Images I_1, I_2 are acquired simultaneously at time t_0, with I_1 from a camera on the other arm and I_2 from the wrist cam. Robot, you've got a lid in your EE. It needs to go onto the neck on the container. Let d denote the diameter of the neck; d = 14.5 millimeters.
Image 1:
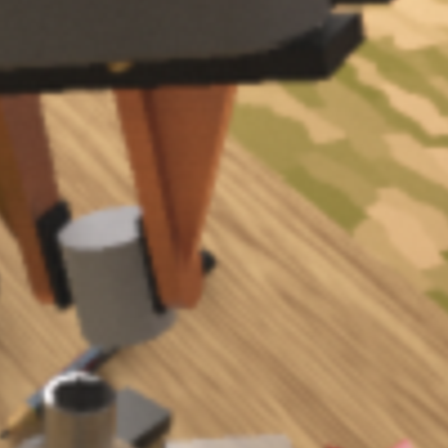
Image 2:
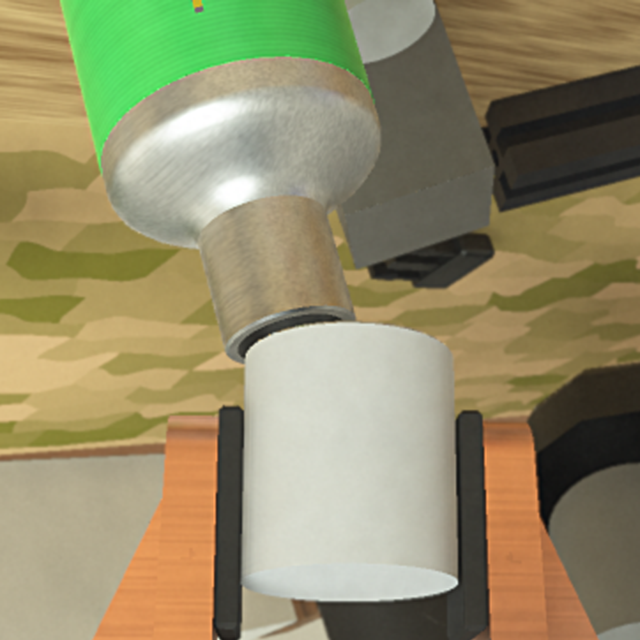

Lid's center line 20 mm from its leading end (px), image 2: (349, 567)
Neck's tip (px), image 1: (80, 394)
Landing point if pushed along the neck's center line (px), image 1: (127, 363)
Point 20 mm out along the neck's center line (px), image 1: (83, 306)
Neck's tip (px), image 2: (291, 338)
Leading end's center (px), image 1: (129, 325)

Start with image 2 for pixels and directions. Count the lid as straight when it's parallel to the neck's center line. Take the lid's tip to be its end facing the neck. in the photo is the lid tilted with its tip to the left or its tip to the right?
right

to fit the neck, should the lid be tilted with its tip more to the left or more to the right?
left
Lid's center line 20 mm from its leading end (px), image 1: (109, 234)
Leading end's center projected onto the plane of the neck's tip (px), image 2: (325, 274)
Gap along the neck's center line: 9 mm

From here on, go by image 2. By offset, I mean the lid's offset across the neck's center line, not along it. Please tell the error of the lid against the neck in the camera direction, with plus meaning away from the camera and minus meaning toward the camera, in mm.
-14 mm

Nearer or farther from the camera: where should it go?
farther

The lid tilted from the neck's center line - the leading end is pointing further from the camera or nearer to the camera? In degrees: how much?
Further, 1.3 degrees
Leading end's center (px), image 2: (349, 359)
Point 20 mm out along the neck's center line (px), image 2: (338, 514)

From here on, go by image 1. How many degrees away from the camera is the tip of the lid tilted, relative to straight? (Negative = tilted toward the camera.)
-5.7°

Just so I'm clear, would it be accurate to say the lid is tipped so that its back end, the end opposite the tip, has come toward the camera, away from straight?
No
